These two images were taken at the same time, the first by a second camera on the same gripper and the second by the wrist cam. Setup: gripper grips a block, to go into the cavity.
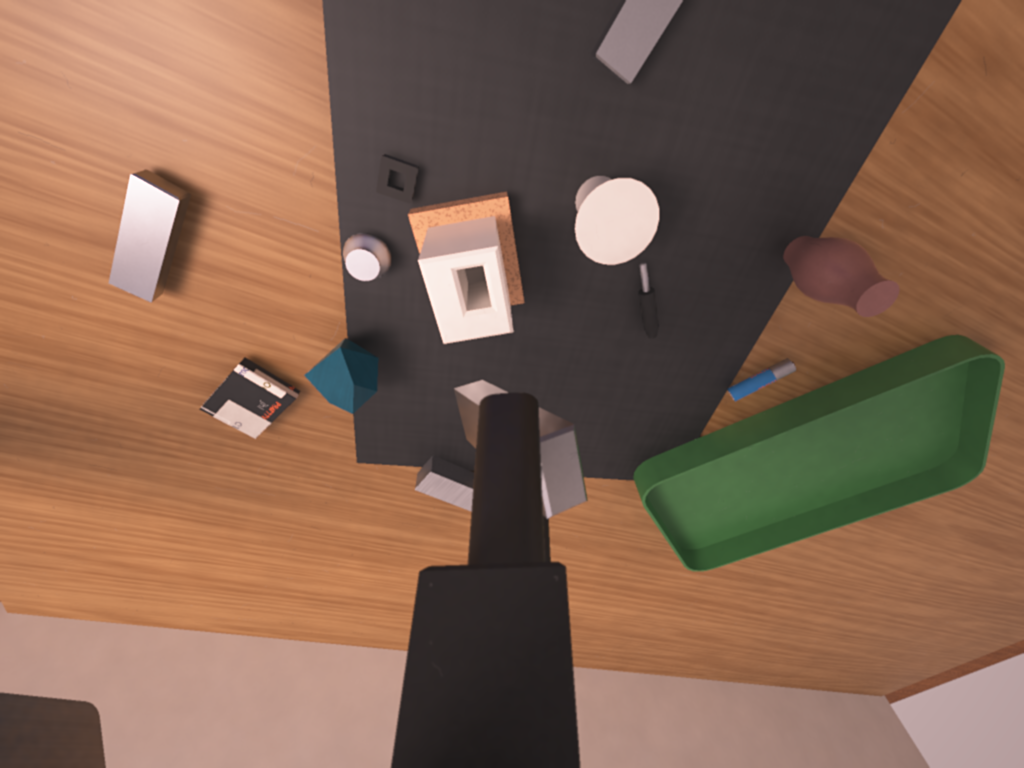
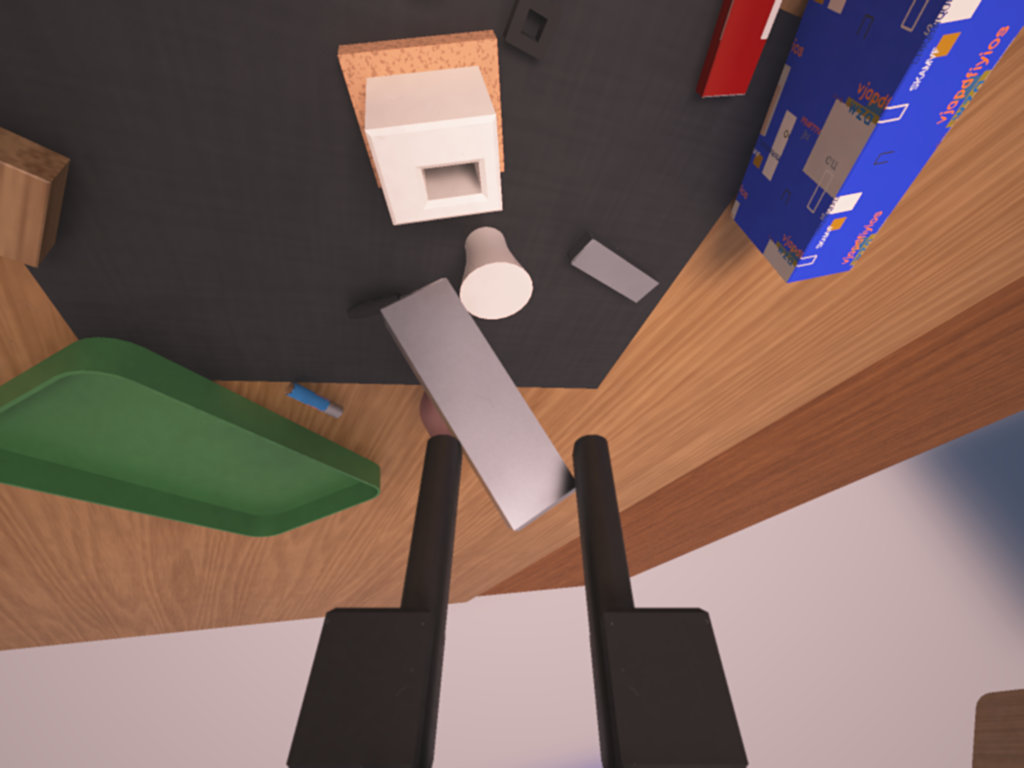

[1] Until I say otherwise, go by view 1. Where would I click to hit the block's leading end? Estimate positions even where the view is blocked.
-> [473, 409]
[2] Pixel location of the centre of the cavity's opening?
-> [474, 290]
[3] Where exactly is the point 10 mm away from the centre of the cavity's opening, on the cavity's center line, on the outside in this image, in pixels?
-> [474, 301]
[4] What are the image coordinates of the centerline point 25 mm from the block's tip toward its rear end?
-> [497, 426]
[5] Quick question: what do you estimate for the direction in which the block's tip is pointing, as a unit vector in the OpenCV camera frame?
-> [-0.39, -0.17, 0.91]
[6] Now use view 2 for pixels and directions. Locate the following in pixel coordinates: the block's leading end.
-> [413, 299]
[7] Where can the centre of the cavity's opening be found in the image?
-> [453, 184]
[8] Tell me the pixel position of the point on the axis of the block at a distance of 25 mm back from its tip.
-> [460, 375]
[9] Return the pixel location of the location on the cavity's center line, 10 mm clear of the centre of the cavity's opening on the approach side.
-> [456, 199]
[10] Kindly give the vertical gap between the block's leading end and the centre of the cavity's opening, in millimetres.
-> 61.7
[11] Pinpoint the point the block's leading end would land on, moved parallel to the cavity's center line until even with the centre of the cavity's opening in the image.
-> [405, 181]
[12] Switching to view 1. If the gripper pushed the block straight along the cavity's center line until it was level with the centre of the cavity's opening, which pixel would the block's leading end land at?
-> [475, 324]
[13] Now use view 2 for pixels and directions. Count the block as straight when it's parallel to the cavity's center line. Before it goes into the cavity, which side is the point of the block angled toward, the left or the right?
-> It's angled toward the left.
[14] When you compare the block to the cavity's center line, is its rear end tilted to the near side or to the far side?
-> far side
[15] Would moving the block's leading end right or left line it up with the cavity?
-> right
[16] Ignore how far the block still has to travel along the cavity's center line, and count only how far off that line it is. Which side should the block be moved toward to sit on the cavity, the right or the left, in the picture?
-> right
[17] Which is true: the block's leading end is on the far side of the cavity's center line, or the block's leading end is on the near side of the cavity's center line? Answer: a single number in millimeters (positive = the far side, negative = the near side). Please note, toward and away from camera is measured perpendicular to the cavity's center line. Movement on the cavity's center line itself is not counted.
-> -2.3
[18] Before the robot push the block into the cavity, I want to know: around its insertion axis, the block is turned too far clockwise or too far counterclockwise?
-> Too far clockwise
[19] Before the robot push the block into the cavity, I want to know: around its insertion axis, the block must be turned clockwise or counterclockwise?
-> Counterclockwise
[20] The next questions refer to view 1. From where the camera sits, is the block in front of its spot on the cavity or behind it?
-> behind
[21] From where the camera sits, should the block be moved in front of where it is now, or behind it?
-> in front
